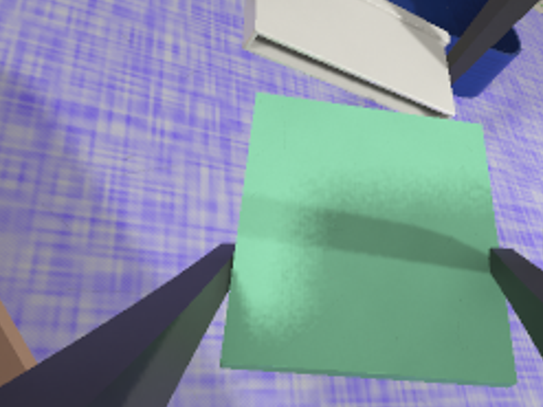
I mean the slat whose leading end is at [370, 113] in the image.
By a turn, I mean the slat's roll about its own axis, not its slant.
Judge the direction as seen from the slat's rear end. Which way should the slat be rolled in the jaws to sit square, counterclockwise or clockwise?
counterclockwise
